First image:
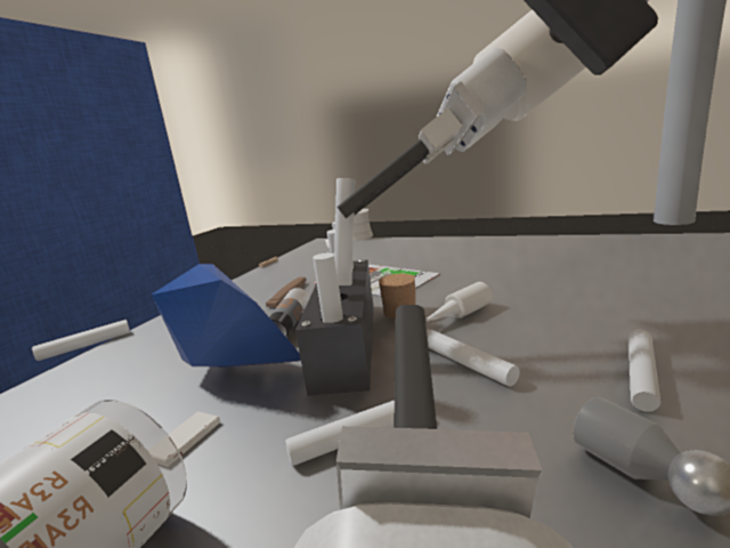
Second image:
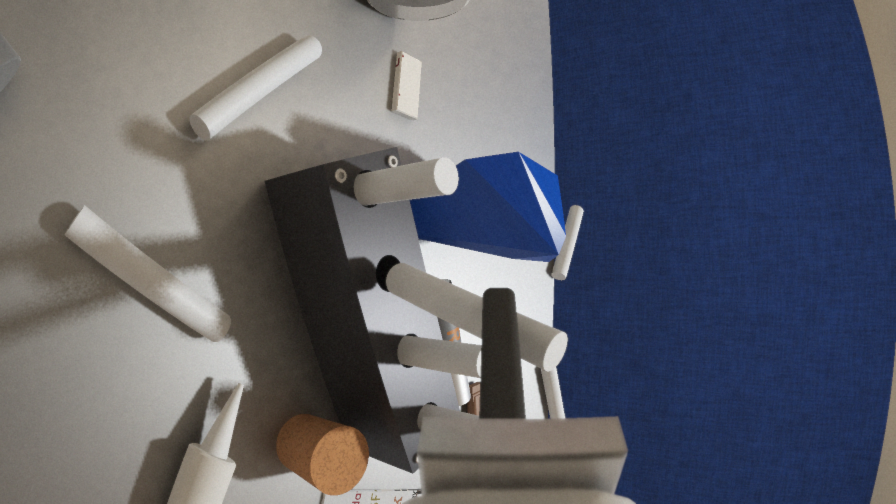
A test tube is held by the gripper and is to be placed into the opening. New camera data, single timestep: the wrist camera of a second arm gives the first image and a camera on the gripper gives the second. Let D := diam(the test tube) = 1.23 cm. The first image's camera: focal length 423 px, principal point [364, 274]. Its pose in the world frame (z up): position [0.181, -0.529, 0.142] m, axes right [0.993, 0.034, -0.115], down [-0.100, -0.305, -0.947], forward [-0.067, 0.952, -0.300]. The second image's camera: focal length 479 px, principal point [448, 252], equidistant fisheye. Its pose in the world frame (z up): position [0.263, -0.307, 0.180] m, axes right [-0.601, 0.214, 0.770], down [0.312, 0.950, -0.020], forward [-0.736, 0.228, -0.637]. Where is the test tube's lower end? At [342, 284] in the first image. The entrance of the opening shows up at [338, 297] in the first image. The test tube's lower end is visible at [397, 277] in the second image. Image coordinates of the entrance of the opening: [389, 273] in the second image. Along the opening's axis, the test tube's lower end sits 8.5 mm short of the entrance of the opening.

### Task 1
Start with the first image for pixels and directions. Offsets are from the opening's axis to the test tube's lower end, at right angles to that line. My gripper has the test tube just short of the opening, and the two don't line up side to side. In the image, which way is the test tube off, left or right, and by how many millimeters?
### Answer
Right, 4.1 mm

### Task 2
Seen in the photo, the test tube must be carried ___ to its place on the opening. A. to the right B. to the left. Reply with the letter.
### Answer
B

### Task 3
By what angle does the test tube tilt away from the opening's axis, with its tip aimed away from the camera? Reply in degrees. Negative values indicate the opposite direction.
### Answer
-14

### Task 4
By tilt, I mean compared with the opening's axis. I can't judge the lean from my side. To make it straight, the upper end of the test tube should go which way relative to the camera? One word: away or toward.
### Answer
toward

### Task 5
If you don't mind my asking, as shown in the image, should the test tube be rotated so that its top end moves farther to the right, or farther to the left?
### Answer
Its top end should move 10° farther to the left.

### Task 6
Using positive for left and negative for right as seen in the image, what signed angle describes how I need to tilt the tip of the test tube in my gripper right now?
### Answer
-10°
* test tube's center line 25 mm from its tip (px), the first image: [343, 247]
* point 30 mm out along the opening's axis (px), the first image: [332, 254]
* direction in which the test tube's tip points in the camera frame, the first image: [-0.03, 1.00, 0.05]
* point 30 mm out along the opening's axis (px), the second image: [448, 274]
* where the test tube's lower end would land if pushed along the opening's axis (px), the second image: [382, 277]
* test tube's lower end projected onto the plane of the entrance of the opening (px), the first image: [344, 296]
